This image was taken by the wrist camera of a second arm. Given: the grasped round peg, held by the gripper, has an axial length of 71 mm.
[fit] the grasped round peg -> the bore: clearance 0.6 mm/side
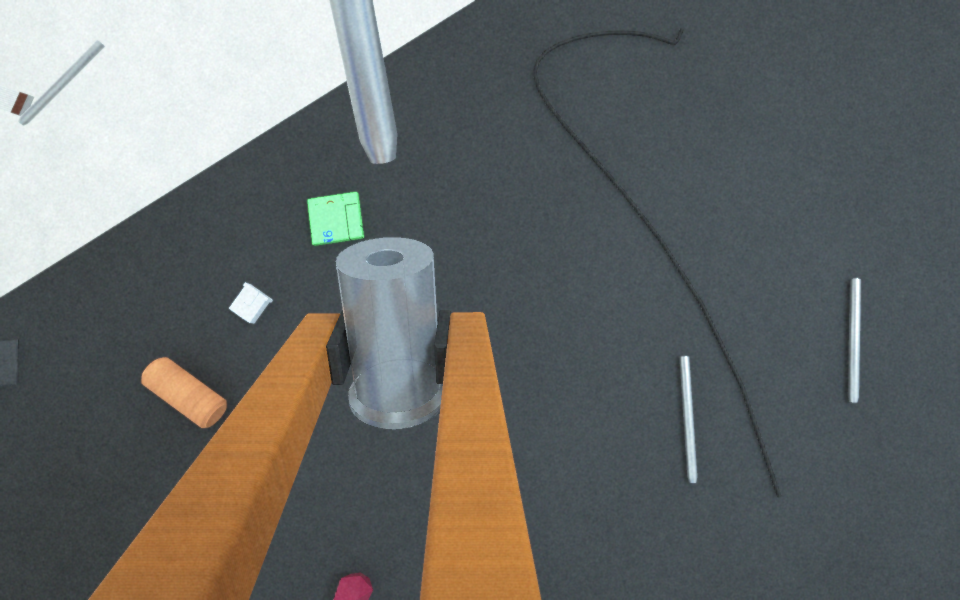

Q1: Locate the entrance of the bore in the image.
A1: [385, 257]
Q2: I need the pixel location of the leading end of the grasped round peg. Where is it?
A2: [382, 159]
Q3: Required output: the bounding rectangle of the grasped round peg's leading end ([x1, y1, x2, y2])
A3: [370, 154, 395, 163]
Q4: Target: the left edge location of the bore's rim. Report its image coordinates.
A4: [366, 258]
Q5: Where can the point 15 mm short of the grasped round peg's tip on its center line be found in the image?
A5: [361, 50]
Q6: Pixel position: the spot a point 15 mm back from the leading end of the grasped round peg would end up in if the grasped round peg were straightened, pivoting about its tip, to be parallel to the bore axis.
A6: [372, 49]
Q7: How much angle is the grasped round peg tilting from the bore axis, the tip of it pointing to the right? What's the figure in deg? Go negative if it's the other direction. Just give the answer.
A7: 6
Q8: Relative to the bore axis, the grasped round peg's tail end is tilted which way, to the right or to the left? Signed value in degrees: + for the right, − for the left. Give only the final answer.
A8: -6
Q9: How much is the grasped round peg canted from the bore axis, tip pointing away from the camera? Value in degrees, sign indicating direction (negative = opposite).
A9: 0
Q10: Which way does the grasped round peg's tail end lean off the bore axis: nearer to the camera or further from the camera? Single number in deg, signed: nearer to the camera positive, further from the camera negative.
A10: 0
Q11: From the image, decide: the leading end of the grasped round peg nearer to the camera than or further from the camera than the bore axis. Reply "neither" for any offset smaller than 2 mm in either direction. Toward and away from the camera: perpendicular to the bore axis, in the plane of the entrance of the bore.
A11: nearer
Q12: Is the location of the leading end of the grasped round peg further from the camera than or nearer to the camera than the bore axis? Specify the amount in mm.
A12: 13.0 mm nearer
